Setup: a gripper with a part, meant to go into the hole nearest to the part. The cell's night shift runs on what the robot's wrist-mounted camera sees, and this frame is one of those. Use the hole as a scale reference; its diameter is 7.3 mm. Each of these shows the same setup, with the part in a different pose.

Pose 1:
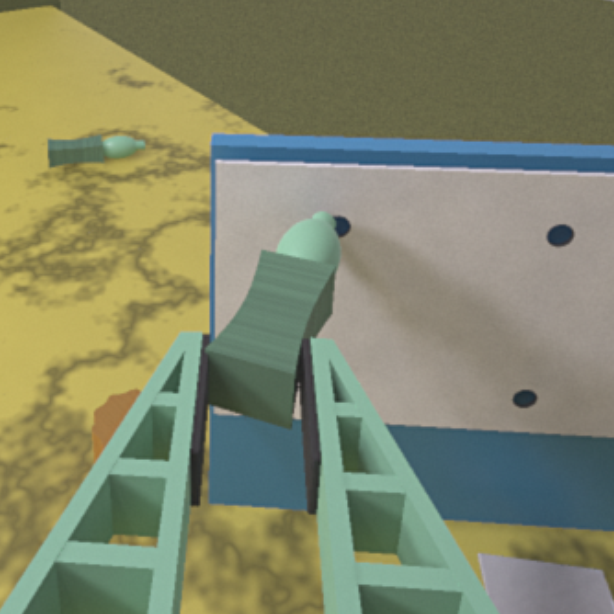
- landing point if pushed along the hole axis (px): [323, 218]

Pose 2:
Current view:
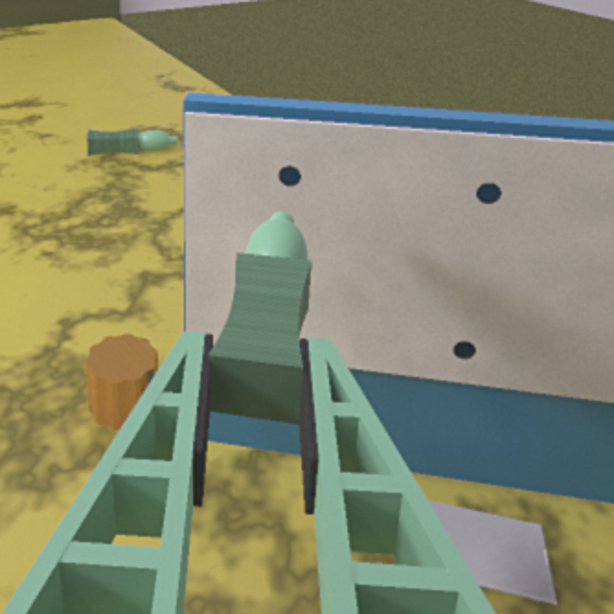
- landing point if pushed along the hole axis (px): [289, 176]

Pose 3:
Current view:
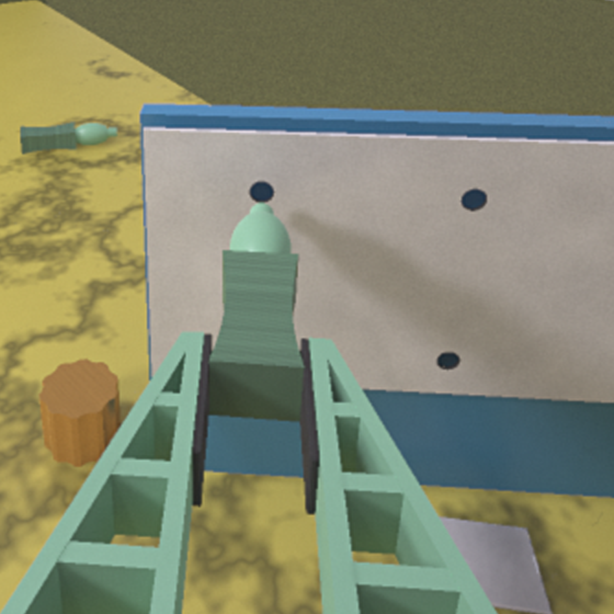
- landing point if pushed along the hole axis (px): [261, 198]

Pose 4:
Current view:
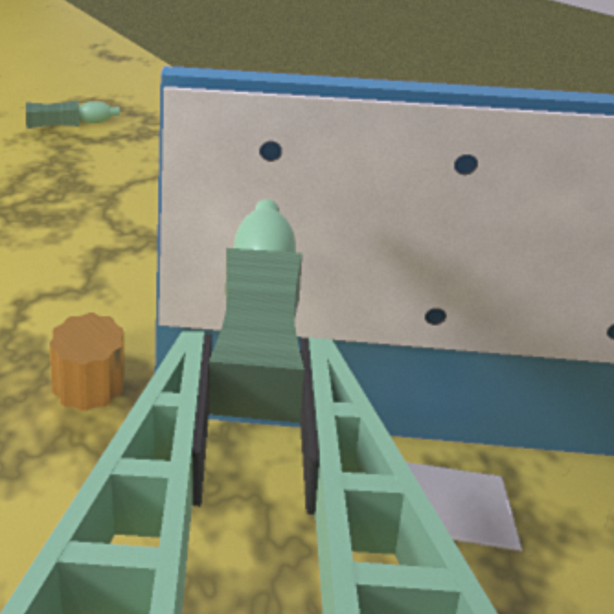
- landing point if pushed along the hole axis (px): [266, 162]

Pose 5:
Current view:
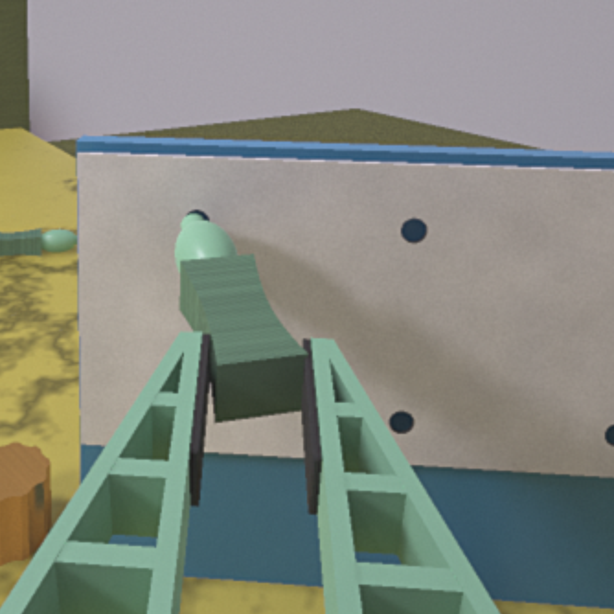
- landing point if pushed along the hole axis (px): [192, 222]

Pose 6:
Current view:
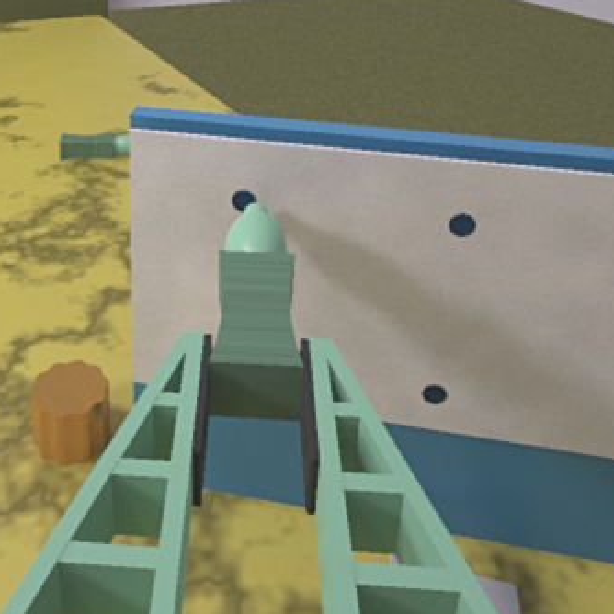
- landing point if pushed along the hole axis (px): [258, 204]
